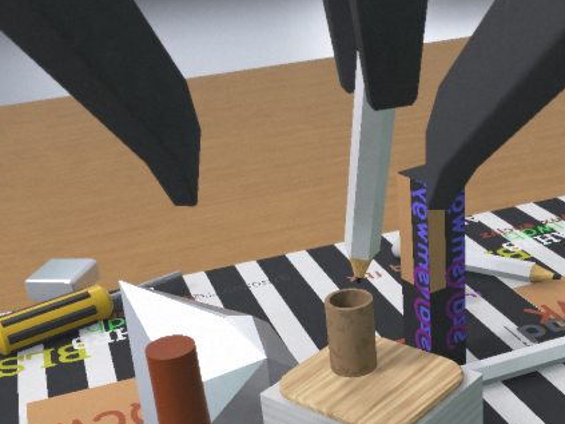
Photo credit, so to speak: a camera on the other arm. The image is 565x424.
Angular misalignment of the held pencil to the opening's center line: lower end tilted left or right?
Left

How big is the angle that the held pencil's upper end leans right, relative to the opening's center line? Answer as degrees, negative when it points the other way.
6

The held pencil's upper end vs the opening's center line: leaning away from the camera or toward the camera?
Toward

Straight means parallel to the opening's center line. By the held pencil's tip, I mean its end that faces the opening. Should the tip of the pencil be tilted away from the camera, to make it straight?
No

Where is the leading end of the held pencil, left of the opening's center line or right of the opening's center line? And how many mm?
Right, 3.4 mm

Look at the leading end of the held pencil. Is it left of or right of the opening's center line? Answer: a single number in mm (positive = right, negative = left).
3.4

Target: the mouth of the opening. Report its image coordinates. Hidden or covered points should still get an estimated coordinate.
[348, 298]

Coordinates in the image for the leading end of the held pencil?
[358, 282]

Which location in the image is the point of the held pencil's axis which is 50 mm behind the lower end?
[371, 145]

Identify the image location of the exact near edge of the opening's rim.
[349, 307]

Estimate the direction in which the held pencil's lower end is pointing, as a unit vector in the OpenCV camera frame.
[-0.04, 0.66, 0.75]

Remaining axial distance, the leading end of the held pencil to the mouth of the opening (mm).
4.9 mm
